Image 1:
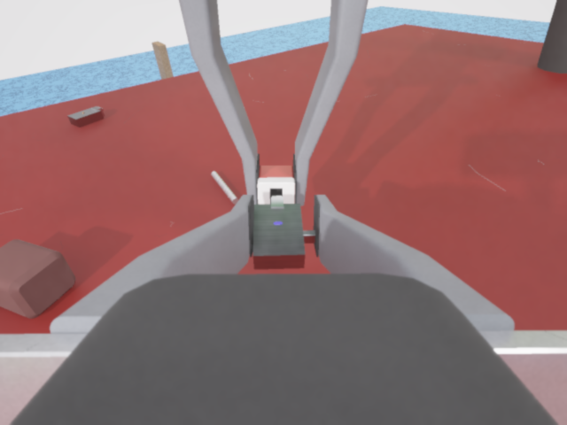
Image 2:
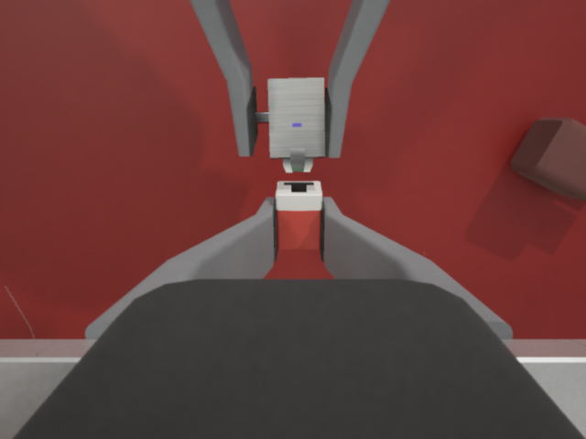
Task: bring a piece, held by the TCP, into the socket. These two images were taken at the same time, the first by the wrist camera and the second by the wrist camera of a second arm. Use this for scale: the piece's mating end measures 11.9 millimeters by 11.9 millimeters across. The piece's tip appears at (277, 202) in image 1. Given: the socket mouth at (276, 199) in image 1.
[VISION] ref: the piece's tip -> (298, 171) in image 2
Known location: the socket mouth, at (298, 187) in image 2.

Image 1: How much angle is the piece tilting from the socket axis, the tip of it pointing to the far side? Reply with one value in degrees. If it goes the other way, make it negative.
-19
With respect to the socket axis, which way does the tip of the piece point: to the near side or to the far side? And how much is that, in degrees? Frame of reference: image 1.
19° to the near side
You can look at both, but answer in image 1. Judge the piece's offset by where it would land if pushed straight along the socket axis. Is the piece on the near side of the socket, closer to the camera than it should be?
Yes
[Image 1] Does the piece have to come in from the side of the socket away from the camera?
No
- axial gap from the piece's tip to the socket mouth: 7 mm
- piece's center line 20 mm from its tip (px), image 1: (278, 235)
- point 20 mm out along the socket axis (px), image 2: (298, 138)
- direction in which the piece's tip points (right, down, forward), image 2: [0.02, 0.99, 0.10]
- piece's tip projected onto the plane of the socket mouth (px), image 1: (277, 196)
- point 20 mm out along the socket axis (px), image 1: (276, 219)
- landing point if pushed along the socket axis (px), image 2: (298, 188)
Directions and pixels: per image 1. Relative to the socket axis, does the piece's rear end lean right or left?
right
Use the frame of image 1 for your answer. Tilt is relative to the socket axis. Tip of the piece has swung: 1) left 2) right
1
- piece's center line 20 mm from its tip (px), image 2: (296, 120)
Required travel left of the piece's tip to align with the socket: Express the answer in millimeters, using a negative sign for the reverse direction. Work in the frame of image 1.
0
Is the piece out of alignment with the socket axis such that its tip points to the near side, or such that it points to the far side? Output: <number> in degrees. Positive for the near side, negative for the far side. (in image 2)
19
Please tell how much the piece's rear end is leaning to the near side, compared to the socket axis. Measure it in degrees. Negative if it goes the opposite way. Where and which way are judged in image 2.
-19
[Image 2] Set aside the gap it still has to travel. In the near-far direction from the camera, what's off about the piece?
It's too near the camera.
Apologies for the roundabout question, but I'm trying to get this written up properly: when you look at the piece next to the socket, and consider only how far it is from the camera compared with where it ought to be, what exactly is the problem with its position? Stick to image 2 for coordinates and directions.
It's too close to the camera
